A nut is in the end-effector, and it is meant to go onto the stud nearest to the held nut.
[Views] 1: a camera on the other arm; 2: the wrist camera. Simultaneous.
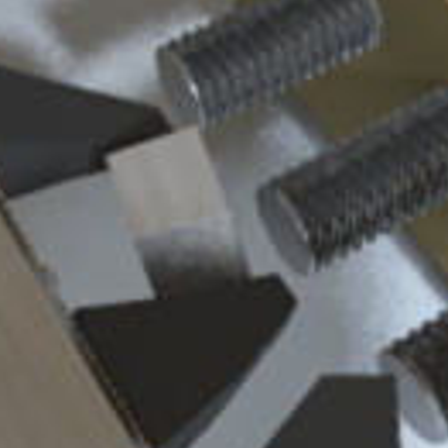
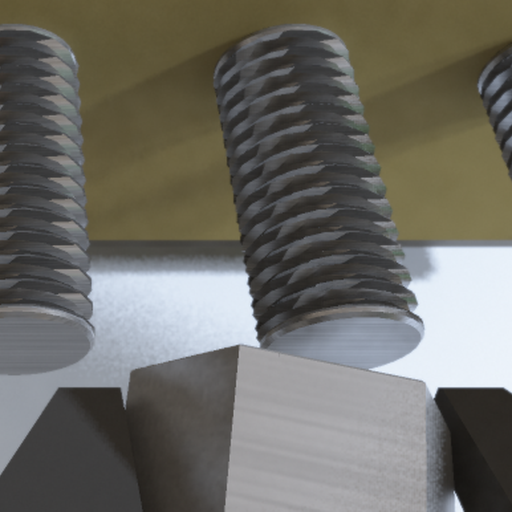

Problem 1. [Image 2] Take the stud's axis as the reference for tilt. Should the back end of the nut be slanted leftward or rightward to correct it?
It should be slanted rightward.
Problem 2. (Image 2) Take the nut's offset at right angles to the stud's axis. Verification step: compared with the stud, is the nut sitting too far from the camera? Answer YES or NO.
NO
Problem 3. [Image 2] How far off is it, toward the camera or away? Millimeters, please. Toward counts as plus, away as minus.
+4.1 mm
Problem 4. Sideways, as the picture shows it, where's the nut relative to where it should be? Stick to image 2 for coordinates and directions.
Too far left
